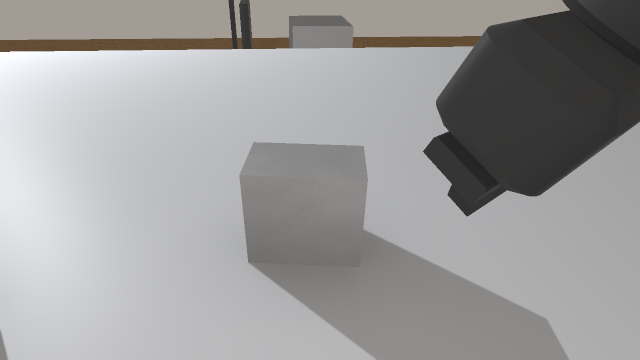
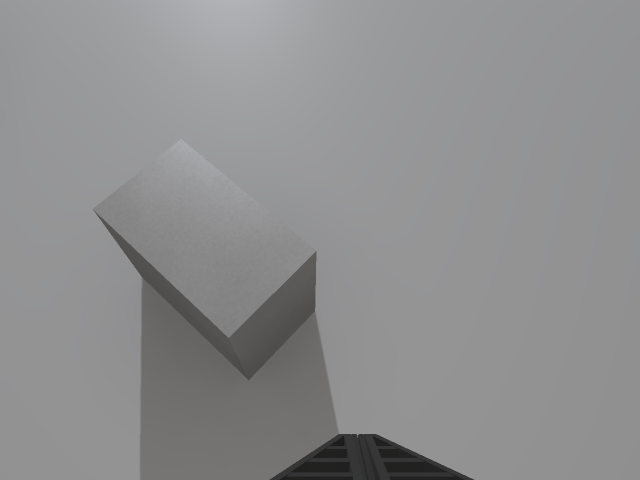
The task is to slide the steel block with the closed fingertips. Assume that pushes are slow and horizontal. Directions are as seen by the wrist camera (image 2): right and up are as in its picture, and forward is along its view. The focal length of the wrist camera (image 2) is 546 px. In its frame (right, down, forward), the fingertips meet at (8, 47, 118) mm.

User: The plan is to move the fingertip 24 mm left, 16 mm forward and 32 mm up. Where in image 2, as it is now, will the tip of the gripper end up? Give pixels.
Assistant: (254, 300)

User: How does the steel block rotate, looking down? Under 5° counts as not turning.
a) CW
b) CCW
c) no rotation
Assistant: c

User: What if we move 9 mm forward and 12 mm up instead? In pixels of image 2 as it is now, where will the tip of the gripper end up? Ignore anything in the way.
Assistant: (354, 391)

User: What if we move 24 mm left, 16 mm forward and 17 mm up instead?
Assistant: (253, 362)

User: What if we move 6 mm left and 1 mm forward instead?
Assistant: (327, 456)

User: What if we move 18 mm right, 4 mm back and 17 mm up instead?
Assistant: (445, 385)
